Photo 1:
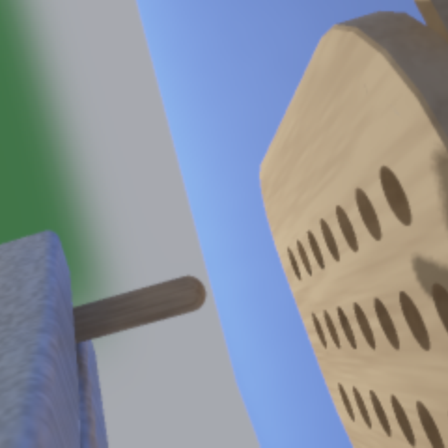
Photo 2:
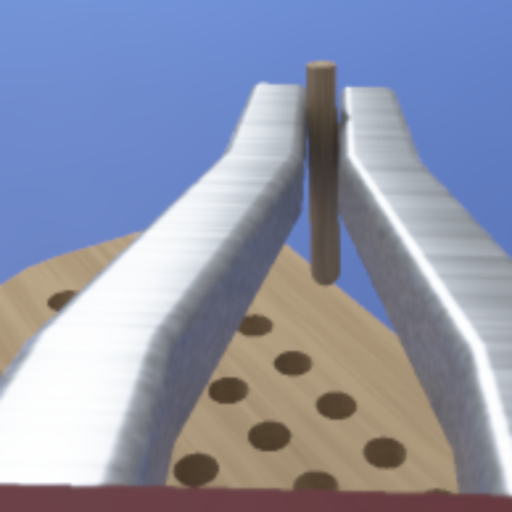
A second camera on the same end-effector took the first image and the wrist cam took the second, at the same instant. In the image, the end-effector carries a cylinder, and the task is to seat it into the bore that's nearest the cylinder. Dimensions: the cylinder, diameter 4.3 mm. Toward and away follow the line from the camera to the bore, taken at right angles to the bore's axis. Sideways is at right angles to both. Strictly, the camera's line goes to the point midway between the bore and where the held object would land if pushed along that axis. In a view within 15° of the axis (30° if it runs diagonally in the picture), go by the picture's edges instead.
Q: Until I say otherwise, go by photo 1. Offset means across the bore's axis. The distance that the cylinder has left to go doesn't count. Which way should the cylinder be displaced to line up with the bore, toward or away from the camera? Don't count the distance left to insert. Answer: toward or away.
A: toward

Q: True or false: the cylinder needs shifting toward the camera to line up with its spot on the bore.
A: True

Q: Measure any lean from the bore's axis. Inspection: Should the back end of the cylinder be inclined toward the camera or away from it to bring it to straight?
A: The back end should be inclined 9° toward the camera.

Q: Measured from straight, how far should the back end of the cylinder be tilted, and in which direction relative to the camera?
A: 9°, toward the camera

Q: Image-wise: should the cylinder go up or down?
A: Up
